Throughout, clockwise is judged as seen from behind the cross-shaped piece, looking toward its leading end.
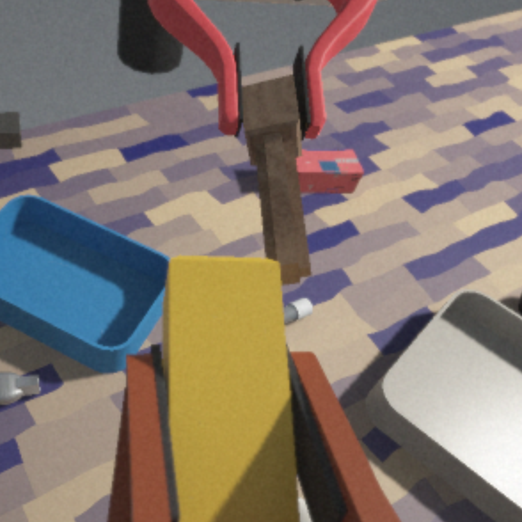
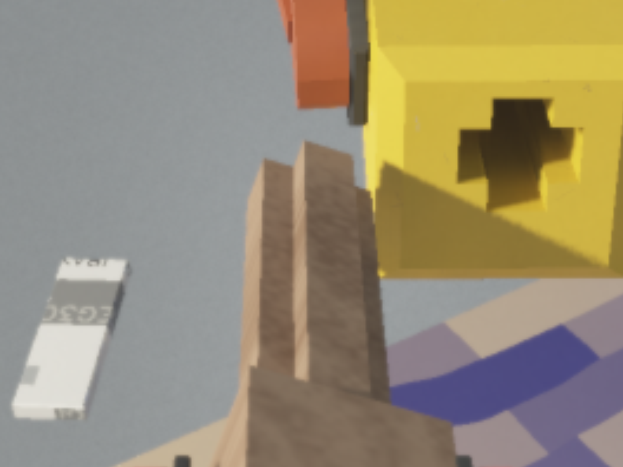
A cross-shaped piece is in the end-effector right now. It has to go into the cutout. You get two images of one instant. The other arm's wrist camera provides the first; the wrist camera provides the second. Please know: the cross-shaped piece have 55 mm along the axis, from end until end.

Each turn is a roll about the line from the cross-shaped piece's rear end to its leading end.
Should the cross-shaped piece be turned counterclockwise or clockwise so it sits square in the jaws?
Counterclockwise
